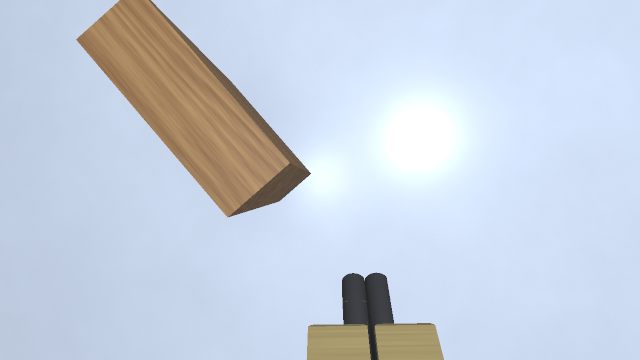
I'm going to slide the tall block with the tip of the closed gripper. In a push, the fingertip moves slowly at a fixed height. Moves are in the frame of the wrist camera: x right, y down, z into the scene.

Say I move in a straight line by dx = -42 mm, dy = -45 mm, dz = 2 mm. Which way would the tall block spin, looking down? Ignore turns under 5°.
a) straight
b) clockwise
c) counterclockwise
a
